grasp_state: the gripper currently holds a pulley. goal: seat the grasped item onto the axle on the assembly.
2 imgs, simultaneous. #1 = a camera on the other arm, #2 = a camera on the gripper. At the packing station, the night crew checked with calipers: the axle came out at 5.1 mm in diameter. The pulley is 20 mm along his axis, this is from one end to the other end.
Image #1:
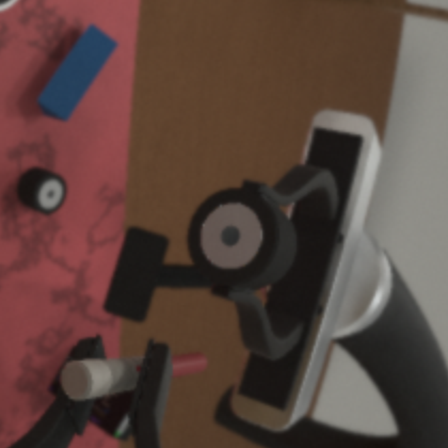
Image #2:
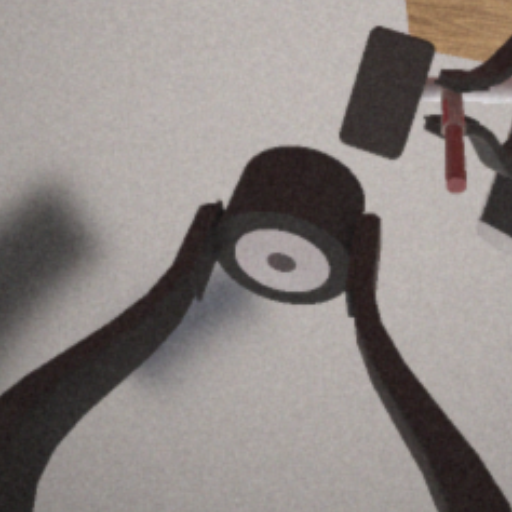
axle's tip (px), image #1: (198,362)
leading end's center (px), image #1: (230,235)
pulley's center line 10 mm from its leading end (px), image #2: (292,226)
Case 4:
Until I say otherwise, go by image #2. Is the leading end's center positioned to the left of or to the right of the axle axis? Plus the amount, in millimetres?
34.2 mm left
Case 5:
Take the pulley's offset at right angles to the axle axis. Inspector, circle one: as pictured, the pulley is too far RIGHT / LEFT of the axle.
Left
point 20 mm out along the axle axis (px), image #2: (458,249)
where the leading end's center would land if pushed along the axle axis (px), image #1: (214,229)
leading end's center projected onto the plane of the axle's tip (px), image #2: (312,161)
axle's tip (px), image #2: (456,185)
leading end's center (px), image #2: (302,193)
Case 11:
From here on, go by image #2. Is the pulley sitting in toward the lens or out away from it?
in
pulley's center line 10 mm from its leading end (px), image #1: (243,240)
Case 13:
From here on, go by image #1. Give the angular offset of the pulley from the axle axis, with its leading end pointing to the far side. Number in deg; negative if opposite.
0
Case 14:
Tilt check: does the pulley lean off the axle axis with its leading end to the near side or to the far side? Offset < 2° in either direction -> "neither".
neither
